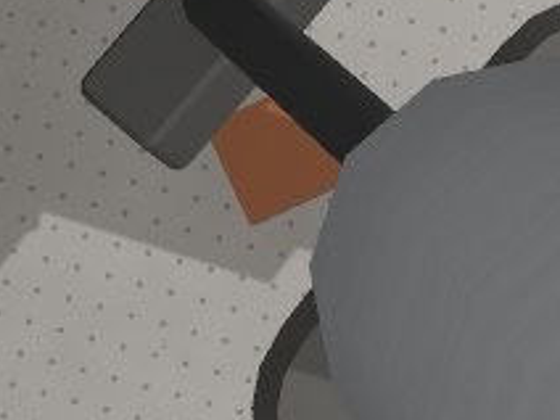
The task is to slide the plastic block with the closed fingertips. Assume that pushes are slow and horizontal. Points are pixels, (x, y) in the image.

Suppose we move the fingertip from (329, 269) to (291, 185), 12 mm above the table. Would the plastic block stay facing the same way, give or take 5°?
Yes.
